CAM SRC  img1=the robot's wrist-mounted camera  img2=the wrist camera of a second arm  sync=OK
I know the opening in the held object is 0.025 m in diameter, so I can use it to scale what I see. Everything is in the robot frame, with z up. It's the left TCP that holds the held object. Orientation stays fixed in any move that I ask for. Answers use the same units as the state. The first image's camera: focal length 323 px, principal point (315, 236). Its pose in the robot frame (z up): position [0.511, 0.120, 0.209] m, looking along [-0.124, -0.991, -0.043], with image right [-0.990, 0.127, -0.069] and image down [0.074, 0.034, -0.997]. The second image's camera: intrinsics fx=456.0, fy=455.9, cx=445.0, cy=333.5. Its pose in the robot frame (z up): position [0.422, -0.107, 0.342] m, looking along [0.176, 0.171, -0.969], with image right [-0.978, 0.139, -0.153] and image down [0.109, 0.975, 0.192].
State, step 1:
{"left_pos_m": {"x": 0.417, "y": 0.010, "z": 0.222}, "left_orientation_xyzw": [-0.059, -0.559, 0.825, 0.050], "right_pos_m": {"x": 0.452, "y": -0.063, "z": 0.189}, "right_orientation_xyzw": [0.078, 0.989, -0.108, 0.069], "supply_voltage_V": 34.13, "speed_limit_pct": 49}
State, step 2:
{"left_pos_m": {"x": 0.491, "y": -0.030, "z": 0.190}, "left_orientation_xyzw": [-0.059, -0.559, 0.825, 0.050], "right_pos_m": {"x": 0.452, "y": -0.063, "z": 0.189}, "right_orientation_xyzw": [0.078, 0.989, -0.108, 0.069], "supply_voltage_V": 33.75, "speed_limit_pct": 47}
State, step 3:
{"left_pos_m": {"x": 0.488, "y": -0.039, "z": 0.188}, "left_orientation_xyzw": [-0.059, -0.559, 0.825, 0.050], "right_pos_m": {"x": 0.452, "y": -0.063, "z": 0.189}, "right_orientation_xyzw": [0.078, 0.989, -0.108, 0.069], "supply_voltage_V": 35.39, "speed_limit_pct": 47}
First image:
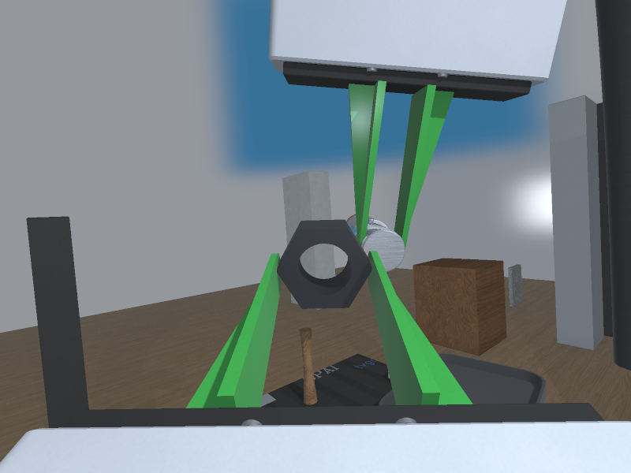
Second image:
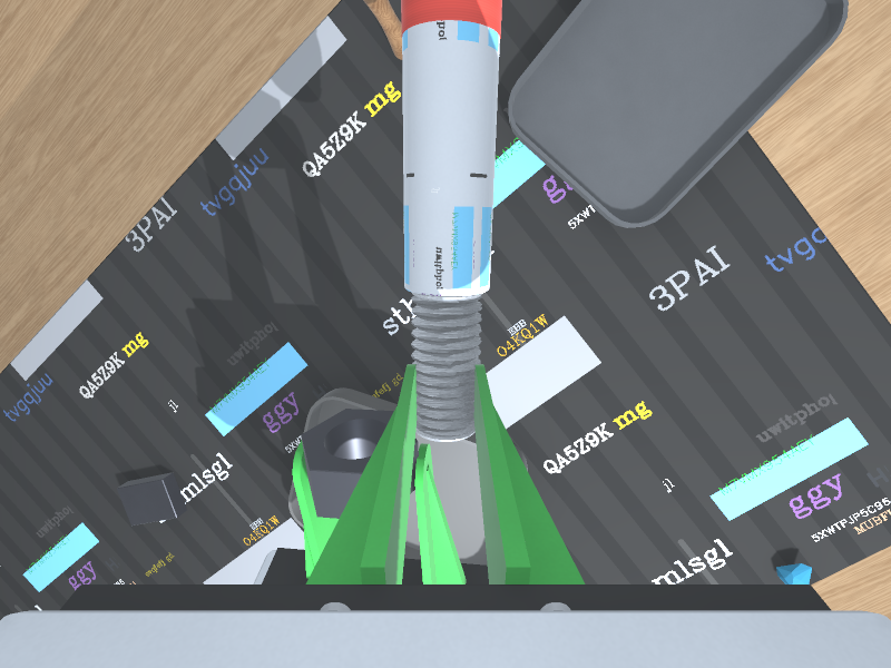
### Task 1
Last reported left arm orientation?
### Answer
[-0.059, -0.559, 0.825, 0.050]
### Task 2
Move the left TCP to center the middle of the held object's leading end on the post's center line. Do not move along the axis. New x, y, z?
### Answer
{"x": 0.456, "y": -0.034, "z": 0.187}
